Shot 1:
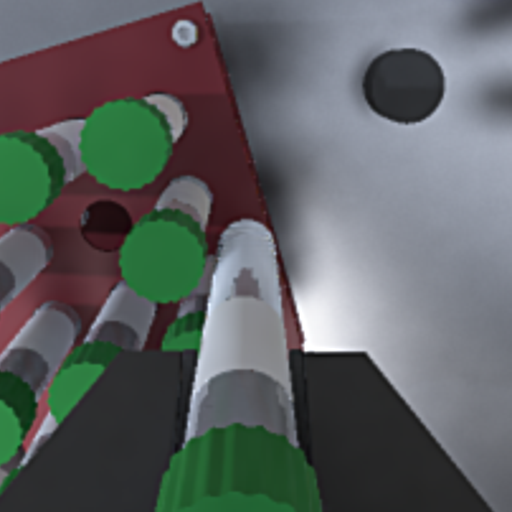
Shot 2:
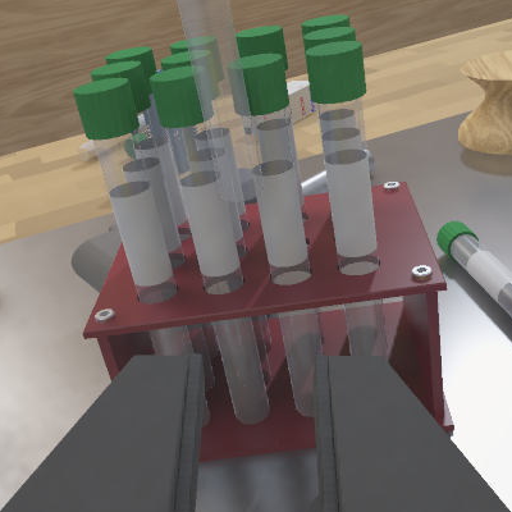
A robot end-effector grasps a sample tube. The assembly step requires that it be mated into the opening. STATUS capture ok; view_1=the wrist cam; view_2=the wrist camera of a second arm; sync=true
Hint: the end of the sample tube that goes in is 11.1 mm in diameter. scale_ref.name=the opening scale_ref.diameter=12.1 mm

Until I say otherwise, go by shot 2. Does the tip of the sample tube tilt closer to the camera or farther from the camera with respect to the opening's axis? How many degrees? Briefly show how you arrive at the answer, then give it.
If it were straight, the sample tube would be seen about 69° from end-on
It's seen about 70° from end-on
Its rear end leans 70 - 69 = 1° farther from the camera, so its tip points closer to the camera
Answer: Closer, 1°
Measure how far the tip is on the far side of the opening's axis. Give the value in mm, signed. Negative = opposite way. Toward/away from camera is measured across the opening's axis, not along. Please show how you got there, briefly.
Shot 2: tip at [243, 194], opening at [290, 244]
Shot 1: tip at [246, 247], opening at [106, 225]
Let g be the gap along the axis, d the offset away from shot 2's camera, and s the offset to the right in shot 2
s ≈ -10.3 mm
In shot 2 it looks 14.3 mm out along the axis: 0.9 g + 0.43 d + 0.01 s = 14.3
In shot 1 it looks -14.1 mm out along the axis: 0.25 g + 0.86 d - 0.45 s = -14.1
Solving: g = 30.7 mm, d = -30.7 mm
Answer: -30.7
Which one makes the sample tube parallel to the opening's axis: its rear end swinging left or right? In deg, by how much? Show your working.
Tip at [243, 194]
30 mm back along its center line: [217, 72]
If it were straight, that would be at [219, 72]
The difference has a component of 1.3 px left
At about 4.37 px/mm, that's 1.3 / 4.37 = 0.3 mm
Its rear end leans asin(0.3 / 30) = 1° that way, so its tip points right
Answer: Right, 1°
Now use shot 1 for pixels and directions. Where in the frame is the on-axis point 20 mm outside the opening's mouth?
[91, 244]
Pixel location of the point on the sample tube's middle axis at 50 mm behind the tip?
[244, 329]
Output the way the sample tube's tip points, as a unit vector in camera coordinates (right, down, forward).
[-0.02, -0.28, 0.96]
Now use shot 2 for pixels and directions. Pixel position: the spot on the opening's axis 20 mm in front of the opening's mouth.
[280, 183]
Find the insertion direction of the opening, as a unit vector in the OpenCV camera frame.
[0.15, 0.85, 0.50]
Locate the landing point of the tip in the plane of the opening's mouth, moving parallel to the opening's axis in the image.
[263, 299]
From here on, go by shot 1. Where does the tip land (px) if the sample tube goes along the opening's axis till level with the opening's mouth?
[246, 218]
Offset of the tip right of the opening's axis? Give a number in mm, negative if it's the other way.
32.2
